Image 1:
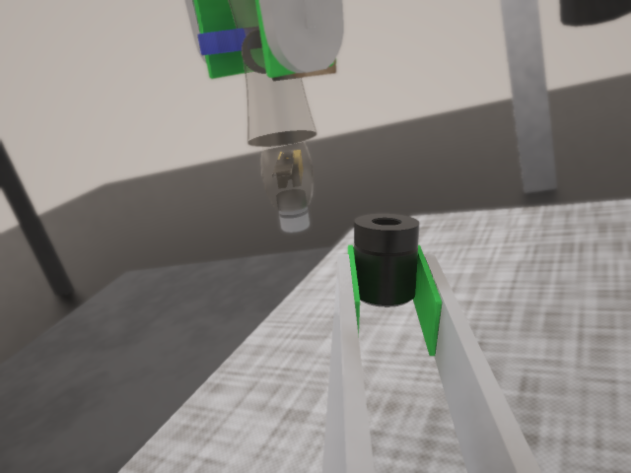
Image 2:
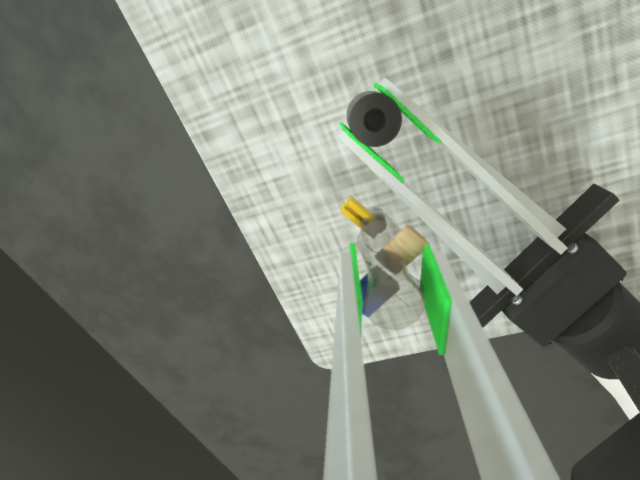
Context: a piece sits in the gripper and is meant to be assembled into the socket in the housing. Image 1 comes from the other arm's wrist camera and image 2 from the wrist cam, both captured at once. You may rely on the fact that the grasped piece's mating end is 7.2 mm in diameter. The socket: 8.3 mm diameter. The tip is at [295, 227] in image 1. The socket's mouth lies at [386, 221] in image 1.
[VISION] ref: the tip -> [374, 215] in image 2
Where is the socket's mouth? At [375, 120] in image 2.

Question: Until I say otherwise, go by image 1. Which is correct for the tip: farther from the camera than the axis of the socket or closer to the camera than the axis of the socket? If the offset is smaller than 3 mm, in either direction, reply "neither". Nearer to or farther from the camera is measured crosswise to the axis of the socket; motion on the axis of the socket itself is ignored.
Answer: closer
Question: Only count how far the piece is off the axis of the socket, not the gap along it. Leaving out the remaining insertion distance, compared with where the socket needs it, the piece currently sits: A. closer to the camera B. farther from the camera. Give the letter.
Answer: A
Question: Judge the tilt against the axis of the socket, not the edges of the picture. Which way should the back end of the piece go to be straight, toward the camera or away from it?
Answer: Away from the camera, by 6°.
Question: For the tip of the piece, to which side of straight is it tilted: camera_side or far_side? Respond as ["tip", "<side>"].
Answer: ["tip", "far_side"]
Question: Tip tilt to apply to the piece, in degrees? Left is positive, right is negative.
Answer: +7°
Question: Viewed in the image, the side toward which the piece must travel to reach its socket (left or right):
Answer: Right
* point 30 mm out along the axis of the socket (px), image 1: [390, 118]
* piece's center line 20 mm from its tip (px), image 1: [284, 148]
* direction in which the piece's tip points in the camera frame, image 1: [0.12, 0.92, 0.38]
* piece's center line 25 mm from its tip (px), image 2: [381, 245]
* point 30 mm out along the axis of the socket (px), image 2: [385, 129]
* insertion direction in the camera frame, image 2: [-0.01, -0.31, 0.95]
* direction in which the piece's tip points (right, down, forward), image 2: [0.00, -0.46, 0.89]
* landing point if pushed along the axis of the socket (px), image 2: [373, 211]
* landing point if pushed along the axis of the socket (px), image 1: [295, 244]
